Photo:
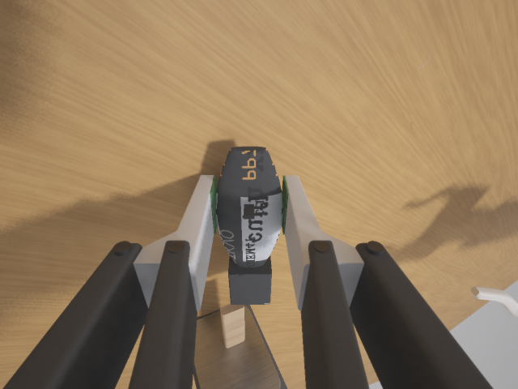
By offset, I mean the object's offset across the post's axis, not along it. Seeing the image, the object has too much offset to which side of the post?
The right

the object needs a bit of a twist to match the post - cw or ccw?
ccw

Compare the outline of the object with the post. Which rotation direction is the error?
Clockwise

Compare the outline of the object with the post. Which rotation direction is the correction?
Counterclockwise

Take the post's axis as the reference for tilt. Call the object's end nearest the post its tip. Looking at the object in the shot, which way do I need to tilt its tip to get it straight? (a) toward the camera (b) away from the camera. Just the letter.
b

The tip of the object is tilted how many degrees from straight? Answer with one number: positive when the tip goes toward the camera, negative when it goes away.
+6.2°

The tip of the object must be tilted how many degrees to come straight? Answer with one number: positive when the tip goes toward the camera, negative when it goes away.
-6.2°

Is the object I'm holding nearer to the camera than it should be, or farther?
It's farther than it should be.

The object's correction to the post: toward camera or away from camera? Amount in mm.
Toward camera, 4.3 mm.
